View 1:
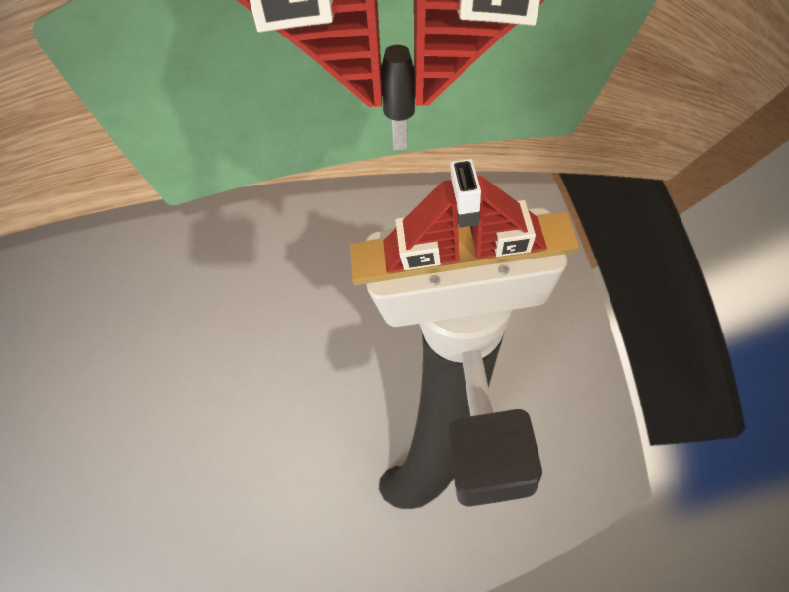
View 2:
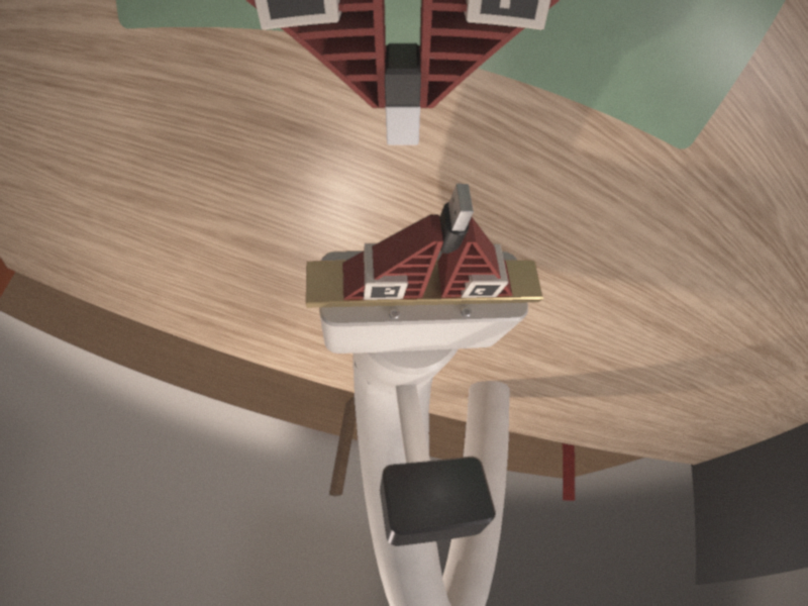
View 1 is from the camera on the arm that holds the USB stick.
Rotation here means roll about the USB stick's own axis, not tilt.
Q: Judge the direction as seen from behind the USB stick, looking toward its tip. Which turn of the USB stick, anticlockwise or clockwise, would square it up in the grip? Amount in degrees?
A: 1.3° clockwise
